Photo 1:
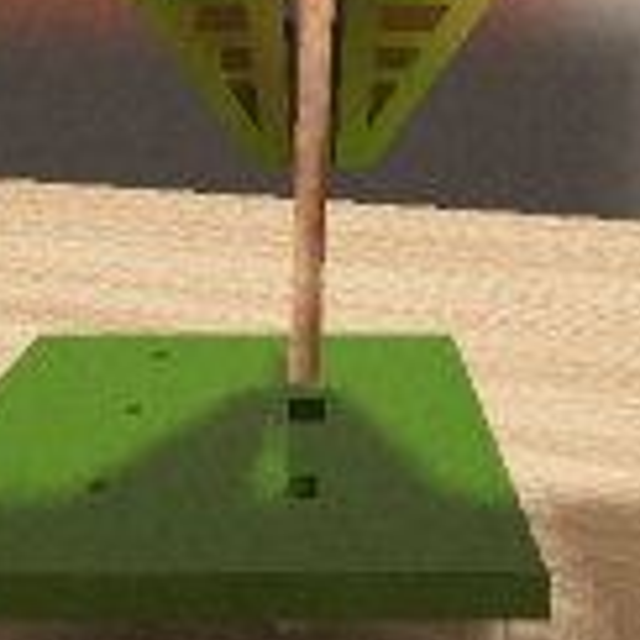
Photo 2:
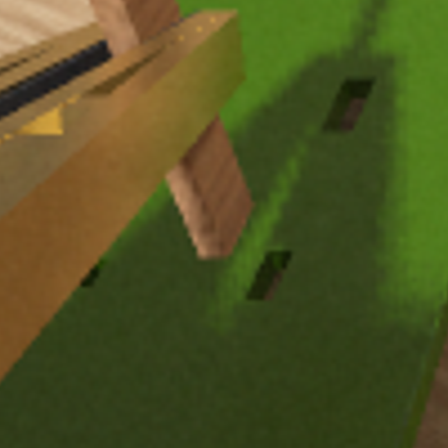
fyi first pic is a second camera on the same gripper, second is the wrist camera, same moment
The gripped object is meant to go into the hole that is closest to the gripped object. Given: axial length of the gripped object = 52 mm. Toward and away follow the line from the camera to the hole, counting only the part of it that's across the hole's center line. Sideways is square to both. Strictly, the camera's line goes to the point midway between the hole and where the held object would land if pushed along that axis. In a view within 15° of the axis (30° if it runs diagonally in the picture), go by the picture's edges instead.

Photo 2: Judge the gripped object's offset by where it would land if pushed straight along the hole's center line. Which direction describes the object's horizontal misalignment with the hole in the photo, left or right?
Left
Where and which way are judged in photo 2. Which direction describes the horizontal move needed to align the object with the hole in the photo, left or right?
Right
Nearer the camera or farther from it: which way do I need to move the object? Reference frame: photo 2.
Farther from it.
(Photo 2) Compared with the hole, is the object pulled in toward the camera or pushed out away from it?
Pulled in
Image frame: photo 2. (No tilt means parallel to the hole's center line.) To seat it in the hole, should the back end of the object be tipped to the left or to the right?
left
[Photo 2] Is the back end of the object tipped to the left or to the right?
right
